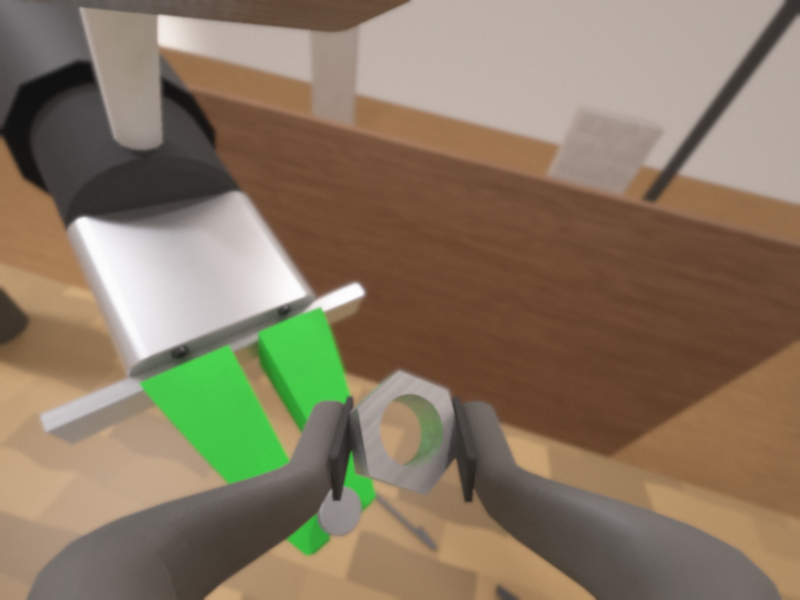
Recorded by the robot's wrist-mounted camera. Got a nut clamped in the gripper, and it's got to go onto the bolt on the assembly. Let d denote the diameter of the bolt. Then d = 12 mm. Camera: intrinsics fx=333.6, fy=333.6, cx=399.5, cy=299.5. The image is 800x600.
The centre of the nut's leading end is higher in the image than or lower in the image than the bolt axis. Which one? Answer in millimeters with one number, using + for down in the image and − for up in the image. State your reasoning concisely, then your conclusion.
Leading end at [393, 432], bolt at [341, 510]
Gap along the axis ≈ 36.6 mm
Pushed straight on, it lands at [351, 455]
Its miss has a component of 54.8 px up in the image
Scale that way ≈ 3.97 px/mm
Offset = 54.8 / 3.97 = 13.8 mm
So: -13.8

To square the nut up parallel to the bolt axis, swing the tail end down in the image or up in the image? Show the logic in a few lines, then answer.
Leading end at [393, 432]
10 mm back along its center line: [412, 429]
If it were straight, that would be at [411, 422]
The difference has a component of 6.1 px down in the image
At about 5.56 px/mm, that's 6.1 / 5.56 = 1.1 mm
Its tail end leans asin(1.1 / 10) = 6° that way, so its leading end points up in the image
So: up
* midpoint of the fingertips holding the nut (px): [402, 414]
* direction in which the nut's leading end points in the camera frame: [-0.36, 0.41, 0.84]
